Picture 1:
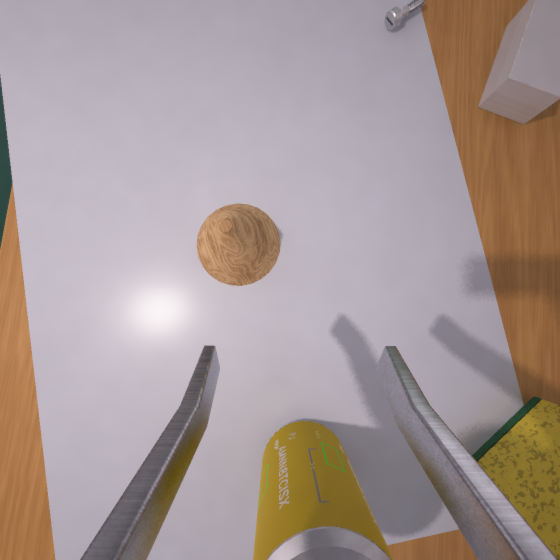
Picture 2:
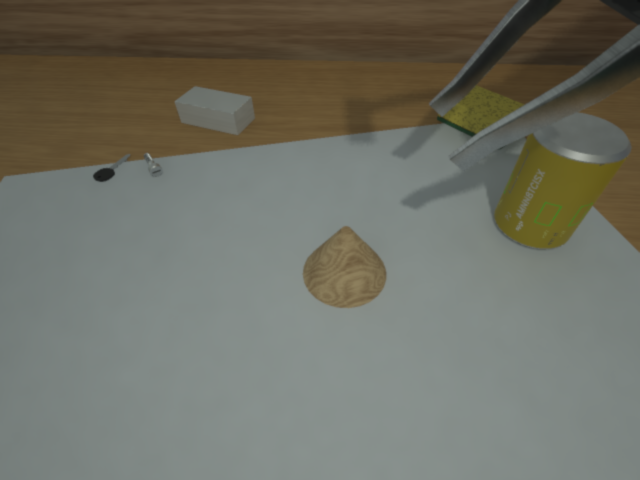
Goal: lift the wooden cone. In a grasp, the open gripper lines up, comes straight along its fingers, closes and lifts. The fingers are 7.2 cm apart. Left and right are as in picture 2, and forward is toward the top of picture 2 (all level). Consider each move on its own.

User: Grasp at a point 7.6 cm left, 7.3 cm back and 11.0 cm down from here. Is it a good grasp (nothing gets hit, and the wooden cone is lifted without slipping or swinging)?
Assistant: No.

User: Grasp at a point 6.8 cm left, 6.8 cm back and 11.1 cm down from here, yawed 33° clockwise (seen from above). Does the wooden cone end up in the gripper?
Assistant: No

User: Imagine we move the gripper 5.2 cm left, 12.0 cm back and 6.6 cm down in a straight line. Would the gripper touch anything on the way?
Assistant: No.

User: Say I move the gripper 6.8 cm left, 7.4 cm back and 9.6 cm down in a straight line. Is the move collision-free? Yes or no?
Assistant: No
